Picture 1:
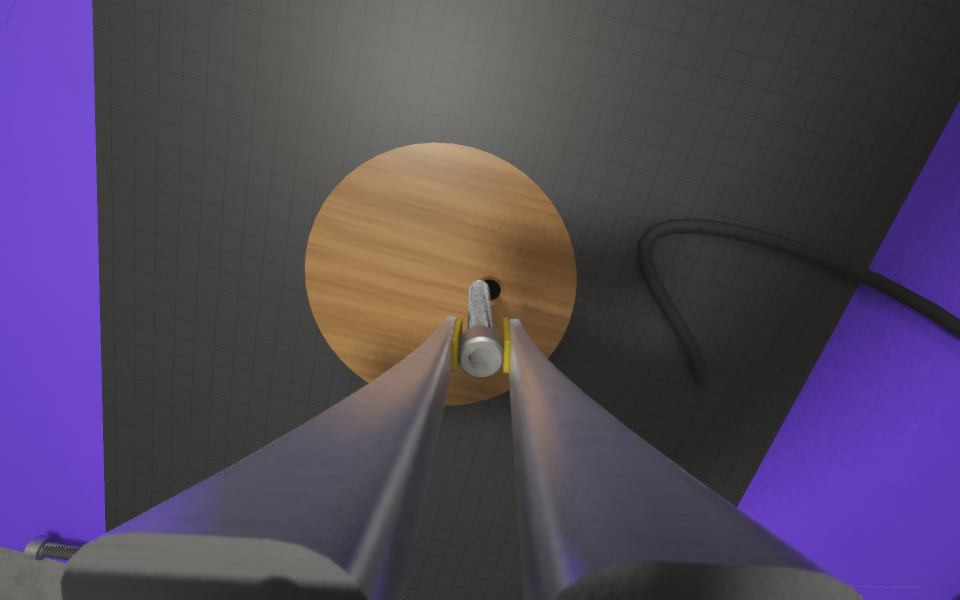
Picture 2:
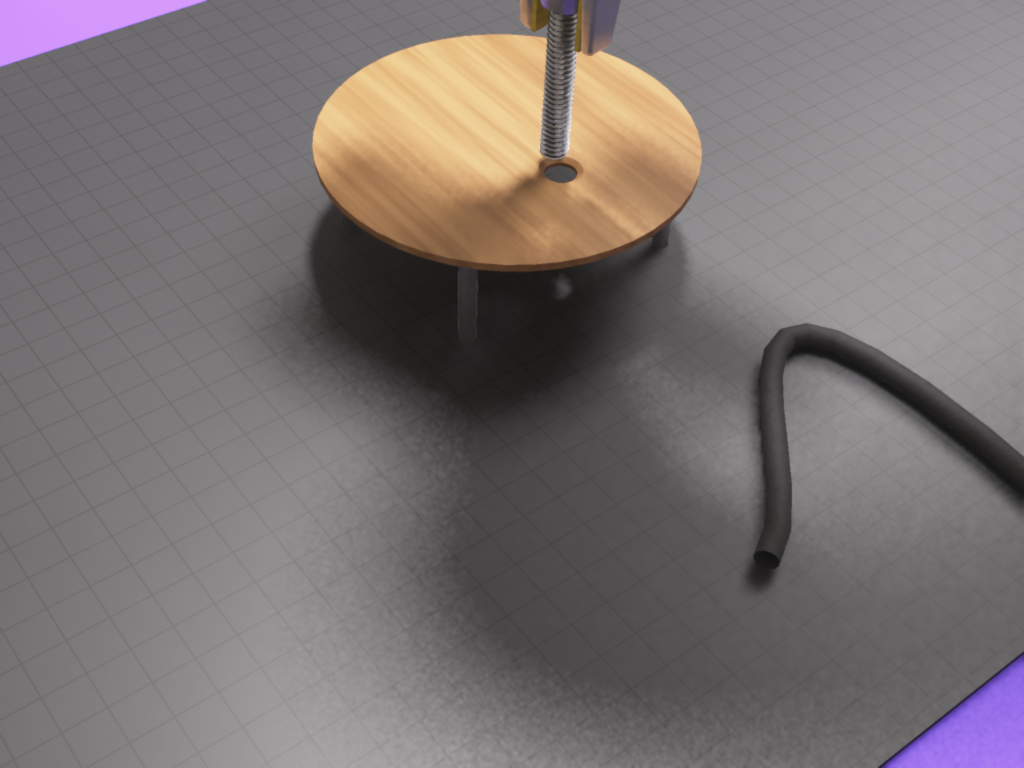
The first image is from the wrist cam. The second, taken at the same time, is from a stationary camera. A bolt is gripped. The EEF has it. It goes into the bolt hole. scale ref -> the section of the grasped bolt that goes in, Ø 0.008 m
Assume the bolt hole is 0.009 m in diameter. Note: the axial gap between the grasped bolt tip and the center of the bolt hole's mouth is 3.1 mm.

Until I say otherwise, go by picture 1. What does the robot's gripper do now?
Swing the bolt's tail end 2.9 degrees left and 2.7 degrees towards the camera, pivoting on its tip. Shift the bolt 4.0 mm right and 1.3 mm away from the camera. Then slide it straight in.
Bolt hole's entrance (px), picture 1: (489, 291)
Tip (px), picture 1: (479, 289)
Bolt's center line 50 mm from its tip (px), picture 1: (481, 351)
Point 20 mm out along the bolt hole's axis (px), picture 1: (488, 308)
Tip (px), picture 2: (553, 151)
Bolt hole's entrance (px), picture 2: (560, 169)
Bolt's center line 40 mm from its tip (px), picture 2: (563, 24)
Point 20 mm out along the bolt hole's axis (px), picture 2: (565, 106)
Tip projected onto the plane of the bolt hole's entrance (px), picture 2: (553, 161)
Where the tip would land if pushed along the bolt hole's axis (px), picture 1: (479, 287)
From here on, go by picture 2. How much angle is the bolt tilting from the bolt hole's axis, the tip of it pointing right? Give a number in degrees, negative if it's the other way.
-0.5
